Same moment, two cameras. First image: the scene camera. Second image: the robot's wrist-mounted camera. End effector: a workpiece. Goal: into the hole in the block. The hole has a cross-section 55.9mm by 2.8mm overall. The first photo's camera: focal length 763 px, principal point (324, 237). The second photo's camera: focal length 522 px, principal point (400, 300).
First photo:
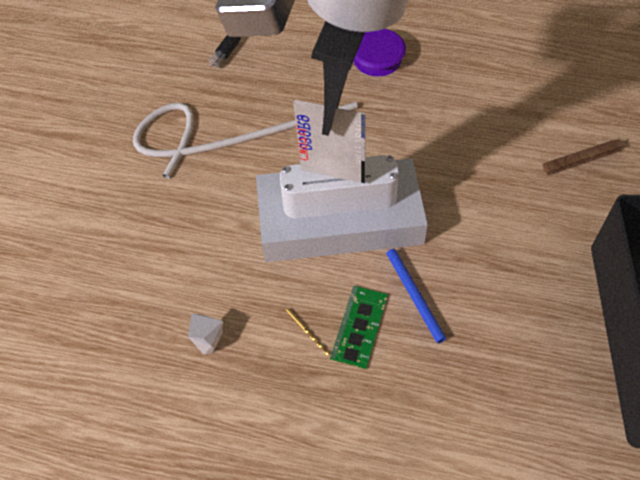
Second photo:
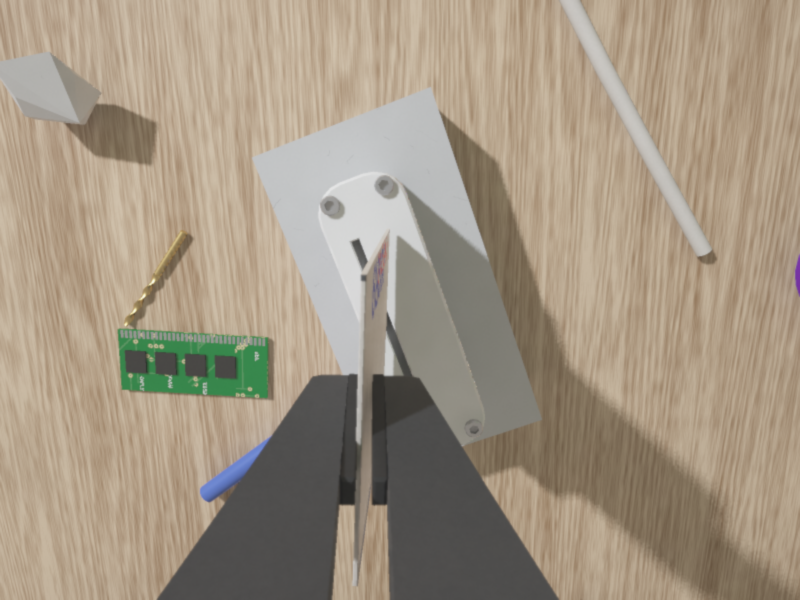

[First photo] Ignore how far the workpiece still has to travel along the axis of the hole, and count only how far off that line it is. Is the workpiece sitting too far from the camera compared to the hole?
Yes
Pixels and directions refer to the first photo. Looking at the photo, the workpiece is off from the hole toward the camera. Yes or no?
No
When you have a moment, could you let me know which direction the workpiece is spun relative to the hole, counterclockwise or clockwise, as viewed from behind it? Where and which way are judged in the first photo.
Clockwise
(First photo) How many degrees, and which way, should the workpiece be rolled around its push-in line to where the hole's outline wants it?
23° counterclockwise.
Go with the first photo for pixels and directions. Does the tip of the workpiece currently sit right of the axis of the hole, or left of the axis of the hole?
Left
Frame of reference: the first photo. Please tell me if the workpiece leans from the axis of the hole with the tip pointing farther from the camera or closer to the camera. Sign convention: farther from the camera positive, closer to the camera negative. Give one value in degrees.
1
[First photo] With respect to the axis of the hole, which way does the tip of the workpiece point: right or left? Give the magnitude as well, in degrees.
Right, 1°
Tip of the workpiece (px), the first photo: (333, 176)
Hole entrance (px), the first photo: (337, 179)
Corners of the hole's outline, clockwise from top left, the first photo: (302, 181), (370, 174), (371, 177), (303, 184)
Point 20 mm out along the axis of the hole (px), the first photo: (336, 164)
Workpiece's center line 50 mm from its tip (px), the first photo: (330, 138)
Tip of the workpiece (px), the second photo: (385, 313)
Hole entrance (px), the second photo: (386, 320)
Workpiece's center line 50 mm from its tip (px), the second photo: (374, 365)
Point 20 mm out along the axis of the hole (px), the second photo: (384, 338)
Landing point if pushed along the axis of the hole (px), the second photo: (385, 310)
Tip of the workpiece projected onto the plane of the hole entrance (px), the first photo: (333, 178)
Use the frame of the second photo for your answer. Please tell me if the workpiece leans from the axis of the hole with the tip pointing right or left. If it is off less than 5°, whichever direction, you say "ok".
ok
